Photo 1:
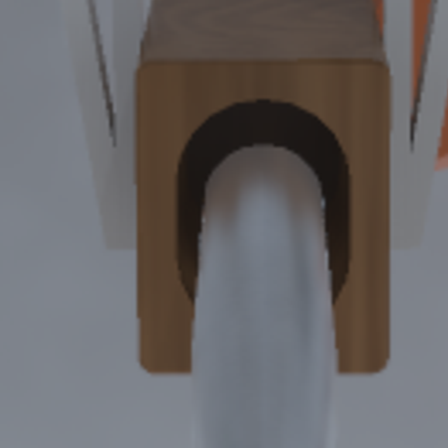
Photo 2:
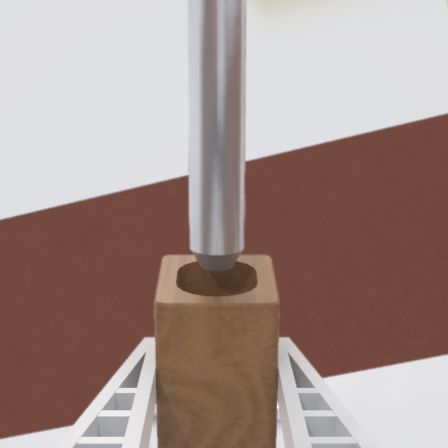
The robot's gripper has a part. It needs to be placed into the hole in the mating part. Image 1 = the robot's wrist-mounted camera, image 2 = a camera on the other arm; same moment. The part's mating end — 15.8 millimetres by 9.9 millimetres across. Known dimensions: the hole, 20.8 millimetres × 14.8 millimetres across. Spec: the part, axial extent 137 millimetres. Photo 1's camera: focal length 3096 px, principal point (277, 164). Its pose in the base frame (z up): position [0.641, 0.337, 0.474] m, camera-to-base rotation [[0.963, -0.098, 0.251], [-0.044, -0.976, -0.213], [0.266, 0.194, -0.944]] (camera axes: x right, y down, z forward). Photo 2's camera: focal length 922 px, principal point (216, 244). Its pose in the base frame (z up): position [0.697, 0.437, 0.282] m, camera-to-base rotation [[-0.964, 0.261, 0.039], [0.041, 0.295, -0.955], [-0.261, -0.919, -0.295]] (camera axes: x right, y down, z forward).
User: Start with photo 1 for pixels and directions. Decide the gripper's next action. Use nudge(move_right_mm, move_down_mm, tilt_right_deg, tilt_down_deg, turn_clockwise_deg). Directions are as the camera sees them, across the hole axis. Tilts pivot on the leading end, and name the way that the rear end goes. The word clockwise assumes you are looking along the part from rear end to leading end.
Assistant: nudge(0.0, 0.0, 0, 0, 0)
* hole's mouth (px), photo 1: (263, 219)
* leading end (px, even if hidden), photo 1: (263, 227)
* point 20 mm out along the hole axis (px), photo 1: (263, 278)
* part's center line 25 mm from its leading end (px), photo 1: (263, 303)
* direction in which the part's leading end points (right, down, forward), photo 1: [-0.01, -0.21, 0.98]
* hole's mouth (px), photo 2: (216, 276)
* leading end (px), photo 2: (216, 262)
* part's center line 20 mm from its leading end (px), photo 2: (216, 155)
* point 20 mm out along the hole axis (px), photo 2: (216, 170)
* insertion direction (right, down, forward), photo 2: [0.00, 0.96, 0.29]
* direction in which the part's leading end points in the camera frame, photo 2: [0.00, 0.96, 0.29]
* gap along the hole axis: 2.8 mm
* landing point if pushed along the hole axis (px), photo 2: (216, 276)
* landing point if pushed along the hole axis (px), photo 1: (263, 219)
